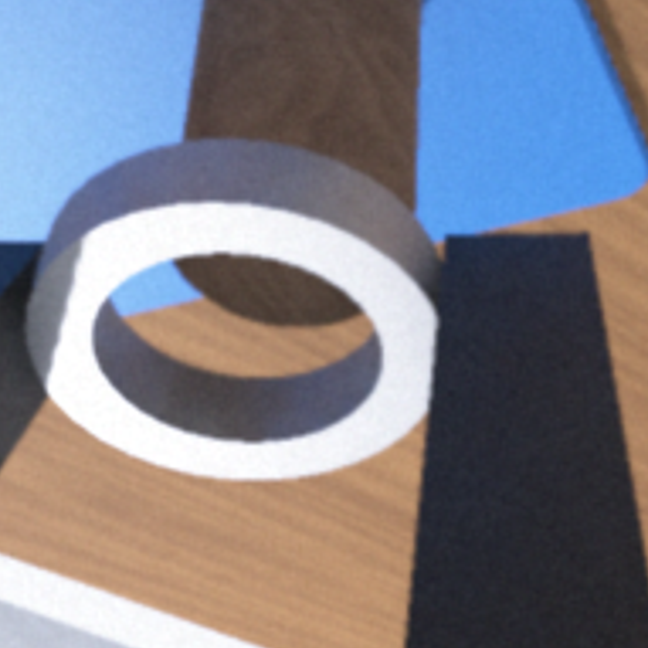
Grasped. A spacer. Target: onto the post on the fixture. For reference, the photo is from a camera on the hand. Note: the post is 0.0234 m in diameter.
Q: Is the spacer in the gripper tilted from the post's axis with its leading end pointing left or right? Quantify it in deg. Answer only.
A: Right, 1°
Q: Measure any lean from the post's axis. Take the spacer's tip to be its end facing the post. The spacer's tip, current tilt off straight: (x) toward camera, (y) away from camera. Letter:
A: y
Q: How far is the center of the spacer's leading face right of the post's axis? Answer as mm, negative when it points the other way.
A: -3.8
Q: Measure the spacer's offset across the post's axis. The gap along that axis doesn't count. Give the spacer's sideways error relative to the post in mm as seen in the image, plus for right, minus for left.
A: -3.8 mm
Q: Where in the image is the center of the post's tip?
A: [290, 267]
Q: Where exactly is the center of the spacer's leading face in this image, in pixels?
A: [247, 286]
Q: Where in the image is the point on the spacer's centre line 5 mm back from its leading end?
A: [242, 326]
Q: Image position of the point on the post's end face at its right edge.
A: [393, 277]
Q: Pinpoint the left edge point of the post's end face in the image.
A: [185, 257]
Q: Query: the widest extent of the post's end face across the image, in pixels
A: 208 px
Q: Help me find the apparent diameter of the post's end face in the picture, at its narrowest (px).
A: 126 px
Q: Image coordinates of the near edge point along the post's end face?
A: [298, 201]
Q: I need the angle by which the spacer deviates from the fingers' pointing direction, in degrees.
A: 27°
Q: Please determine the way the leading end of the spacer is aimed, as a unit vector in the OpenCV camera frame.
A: [-0.02, -0.71, 0.70]
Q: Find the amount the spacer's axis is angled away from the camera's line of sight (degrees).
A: 47°
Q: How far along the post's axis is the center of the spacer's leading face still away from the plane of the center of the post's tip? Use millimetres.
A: 2.2 mm
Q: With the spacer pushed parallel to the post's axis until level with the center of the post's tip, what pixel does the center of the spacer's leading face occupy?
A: [249, 268]
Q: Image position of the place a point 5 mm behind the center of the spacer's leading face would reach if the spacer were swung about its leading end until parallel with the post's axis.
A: [242, 330]
